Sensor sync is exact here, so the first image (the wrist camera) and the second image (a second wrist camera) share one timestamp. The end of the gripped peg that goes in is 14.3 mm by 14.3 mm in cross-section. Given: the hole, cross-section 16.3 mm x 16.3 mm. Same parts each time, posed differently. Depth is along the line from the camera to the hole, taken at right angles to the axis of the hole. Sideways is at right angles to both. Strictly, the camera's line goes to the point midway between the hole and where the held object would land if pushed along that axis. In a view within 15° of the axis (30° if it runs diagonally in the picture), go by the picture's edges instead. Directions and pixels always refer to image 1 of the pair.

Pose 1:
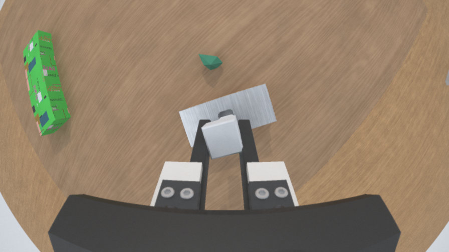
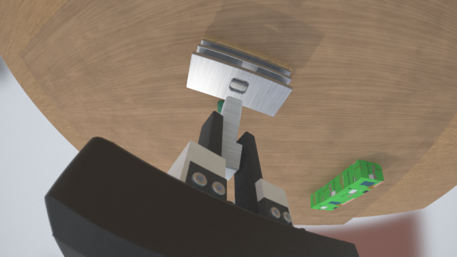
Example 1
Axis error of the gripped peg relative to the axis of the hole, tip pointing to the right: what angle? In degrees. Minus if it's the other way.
1.5
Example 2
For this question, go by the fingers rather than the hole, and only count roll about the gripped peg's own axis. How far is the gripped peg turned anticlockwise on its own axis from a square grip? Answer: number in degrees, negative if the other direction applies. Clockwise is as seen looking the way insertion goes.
15.9
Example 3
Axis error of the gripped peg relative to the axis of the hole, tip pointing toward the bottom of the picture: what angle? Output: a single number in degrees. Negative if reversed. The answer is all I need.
-1.2
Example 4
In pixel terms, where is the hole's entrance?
(226, 118)
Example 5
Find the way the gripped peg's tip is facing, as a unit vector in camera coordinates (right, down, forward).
[0.07, -0.17, 0.98]

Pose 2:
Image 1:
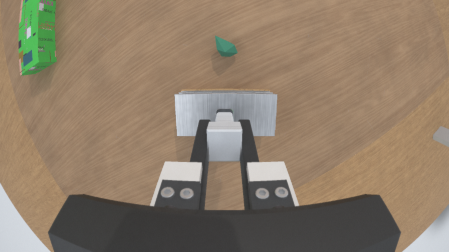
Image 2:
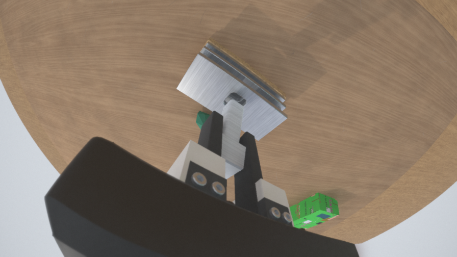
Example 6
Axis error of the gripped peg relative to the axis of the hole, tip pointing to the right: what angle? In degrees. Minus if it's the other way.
0.0
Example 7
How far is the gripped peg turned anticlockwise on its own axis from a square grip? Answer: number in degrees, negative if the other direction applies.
0.0
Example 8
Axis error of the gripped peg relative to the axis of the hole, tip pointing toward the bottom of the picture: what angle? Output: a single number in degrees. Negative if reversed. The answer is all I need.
0.0
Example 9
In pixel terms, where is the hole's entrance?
(224, 117)
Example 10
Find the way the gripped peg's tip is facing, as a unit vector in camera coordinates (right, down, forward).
[0.00, -0.28, 0.96]

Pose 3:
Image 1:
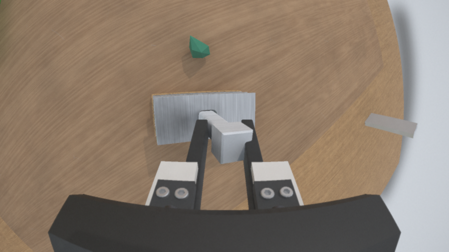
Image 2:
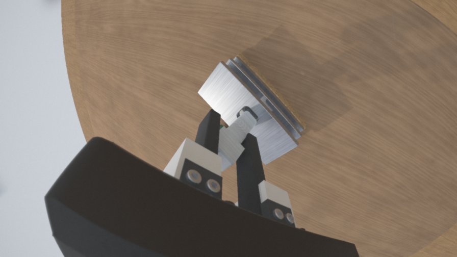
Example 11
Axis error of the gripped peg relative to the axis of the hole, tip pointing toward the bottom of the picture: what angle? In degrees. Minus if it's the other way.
-5.3
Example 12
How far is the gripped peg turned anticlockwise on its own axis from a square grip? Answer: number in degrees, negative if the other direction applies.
-2.8
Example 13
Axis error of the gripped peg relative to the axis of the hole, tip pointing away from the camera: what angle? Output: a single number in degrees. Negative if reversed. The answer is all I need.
-2.9
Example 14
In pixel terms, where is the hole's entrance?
(207, 119)
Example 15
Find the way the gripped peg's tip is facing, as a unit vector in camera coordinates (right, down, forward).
[-0.38, -0.31, 0.87]

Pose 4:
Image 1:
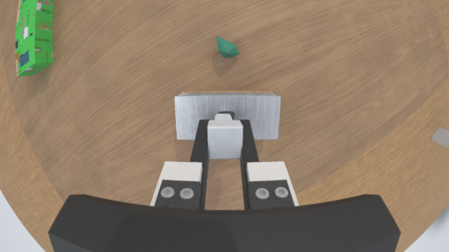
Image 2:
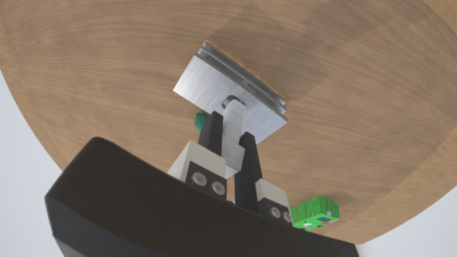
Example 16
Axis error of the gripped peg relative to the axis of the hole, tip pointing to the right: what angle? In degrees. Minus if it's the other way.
-1.0
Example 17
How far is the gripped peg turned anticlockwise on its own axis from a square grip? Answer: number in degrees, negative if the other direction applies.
0.0
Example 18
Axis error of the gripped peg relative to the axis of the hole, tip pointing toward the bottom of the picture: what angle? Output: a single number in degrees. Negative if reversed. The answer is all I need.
2.0
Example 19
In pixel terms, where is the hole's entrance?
(226, 120)
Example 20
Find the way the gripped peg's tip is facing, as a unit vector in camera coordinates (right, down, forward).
[-0.03, -0.23, 0.97]

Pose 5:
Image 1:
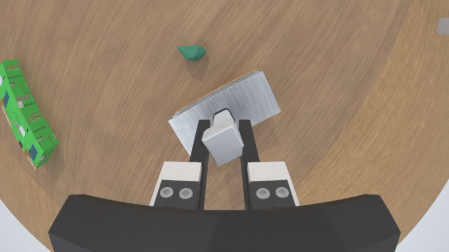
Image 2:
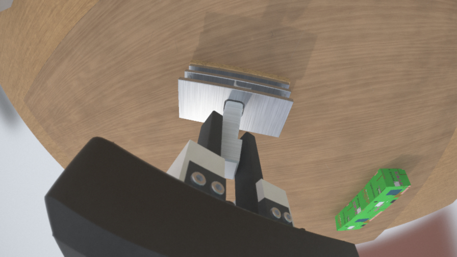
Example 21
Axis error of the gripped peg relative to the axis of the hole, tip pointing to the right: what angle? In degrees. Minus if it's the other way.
0.0
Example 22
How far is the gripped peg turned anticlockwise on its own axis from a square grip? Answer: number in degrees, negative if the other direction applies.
27.7
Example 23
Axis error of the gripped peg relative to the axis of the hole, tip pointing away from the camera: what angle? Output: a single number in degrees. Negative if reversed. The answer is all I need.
0.4
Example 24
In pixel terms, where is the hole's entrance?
(223, 118)
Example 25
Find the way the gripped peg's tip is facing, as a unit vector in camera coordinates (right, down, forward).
[-0.01, -0.29, 0.96]
